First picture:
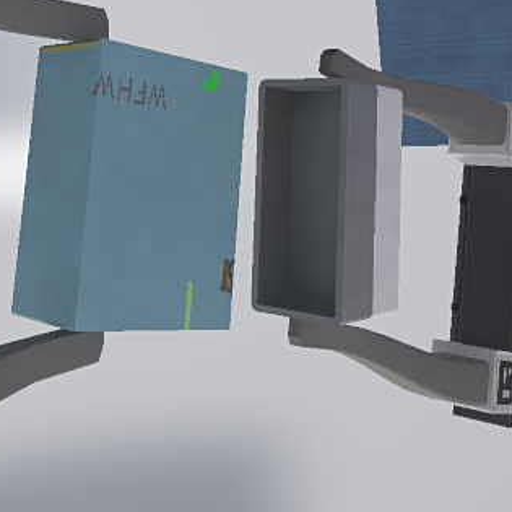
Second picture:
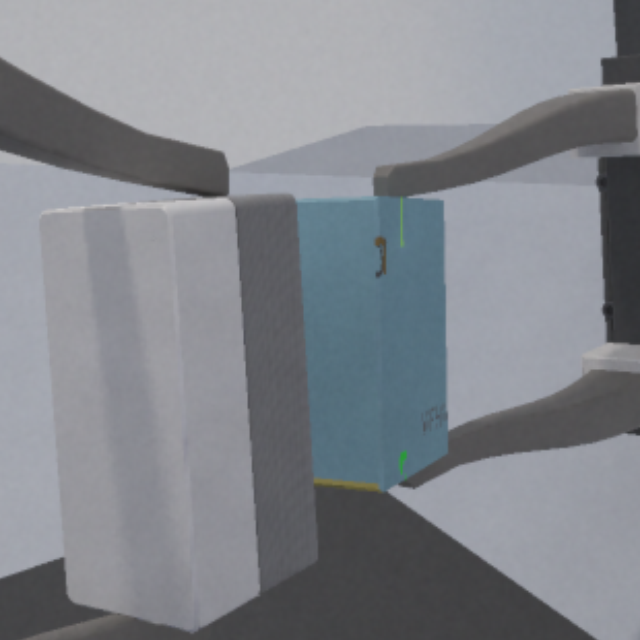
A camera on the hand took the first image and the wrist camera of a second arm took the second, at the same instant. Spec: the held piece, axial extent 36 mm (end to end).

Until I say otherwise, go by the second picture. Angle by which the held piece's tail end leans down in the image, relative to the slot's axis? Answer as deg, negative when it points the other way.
+1
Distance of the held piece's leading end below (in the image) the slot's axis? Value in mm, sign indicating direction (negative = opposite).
-1.1
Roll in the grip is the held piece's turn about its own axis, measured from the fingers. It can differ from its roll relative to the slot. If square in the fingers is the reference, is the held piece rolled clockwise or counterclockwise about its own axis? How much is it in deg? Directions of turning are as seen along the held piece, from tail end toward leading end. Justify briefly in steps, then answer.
Across its leading end, its midline runs from (324, 201) to (329, 484)
Square in the fingers, that would run from (322, 201) to (331, 484)
So it's rolled about 1° counterclockwise
Answer: counterclockwise, 1 deg
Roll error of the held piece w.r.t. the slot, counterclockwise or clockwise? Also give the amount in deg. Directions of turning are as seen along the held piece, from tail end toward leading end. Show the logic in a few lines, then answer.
Across its leading end, its midline runs from (324, 201) to (329, 484)
Matched to the slot, that would run from (323, 201) to (331, 484)
So it's rolled about 1° counterclockwise
Answer: counterclockwise, 1 deg
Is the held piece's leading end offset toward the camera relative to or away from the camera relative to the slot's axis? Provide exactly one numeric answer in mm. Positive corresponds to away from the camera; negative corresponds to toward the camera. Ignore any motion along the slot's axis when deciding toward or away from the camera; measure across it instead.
+3.2
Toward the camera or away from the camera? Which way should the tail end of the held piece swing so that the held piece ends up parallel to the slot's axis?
toward
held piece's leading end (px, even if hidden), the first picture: (206, 196)
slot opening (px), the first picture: (298, 196)
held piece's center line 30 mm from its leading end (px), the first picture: (83, 182)
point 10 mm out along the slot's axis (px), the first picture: (273, 196)
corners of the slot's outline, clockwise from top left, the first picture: (264, 86), (341, 85), (335, 318), (257, 304)
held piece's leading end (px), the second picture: (327, 343)
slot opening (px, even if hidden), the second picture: (241, 376)
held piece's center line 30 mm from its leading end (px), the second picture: (389, 328)
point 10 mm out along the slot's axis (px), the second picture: (281, 364)
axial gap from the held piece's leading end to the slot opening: 28.5 mm
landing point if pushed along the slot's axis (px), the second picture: (222, 374)
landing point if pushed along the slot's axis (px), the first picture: (284, 196)
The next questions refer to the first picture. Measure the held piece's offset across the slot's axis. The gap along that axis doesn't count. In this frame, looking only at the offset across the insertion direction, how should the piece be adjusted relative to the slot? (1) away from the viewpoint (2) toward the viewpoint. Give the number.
2
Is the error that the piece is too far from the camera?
Yes
